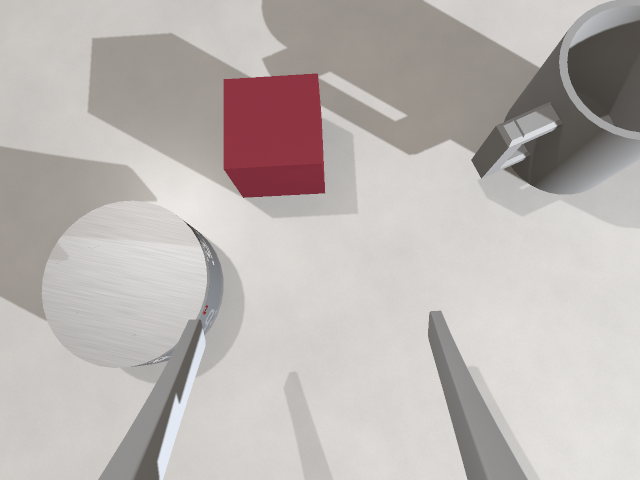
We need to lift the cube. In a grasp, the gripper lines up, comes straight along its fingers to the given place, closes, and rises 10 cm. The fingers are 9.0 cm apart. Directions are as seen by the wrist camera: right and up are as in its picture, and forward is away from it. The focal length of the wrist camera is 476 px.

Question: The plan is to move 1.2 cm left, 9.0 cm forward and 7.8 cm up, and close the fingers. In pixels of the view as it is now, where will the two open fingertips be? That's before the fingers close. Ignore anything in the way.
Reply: (219, 170) and (372, 163)

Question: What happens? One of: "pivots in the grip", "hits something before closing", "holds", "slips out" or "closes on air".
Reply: holds
